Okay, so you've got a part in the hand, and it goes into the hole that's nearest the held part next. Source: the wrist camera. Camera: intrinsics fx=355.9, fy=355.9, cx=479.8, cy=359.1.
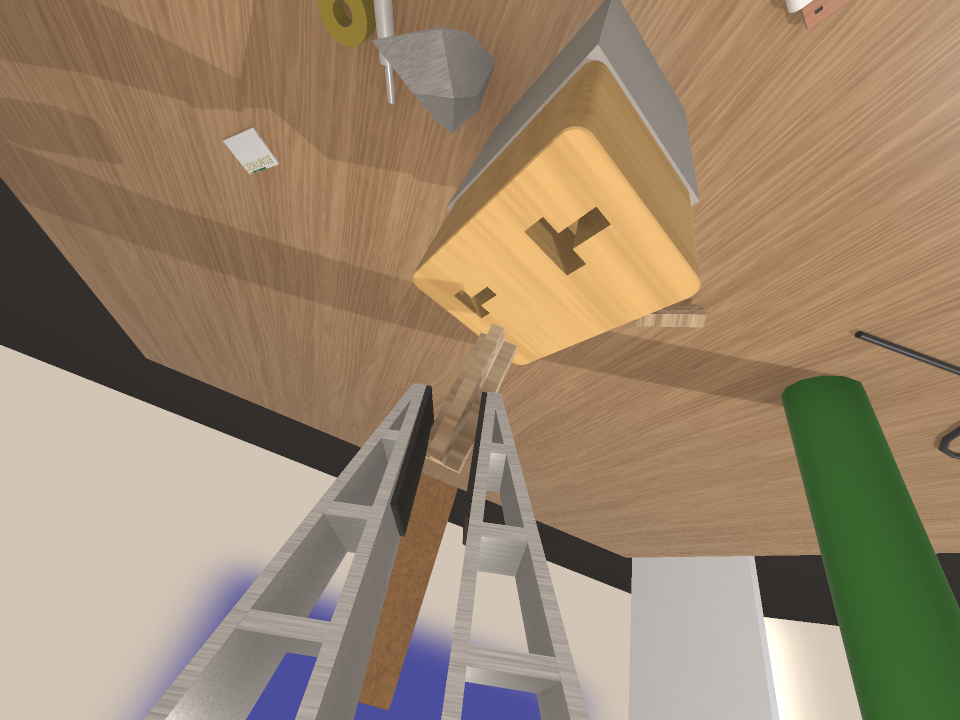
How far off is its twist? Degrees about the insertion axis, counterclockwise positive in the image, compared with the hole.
+40

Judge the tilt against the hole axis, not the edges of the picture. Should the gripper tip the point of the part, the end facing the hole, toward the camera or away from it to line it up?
Away from it

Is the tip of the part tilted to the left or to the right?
The tip is tilted to the right.

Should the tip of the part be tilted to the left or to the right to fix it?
The tip should be tilted to the left.

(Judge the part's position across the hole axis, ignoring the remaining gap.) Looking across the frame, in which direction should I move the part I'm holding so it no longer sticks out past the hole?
To the left.

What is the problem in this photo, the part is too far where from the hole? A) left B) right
B
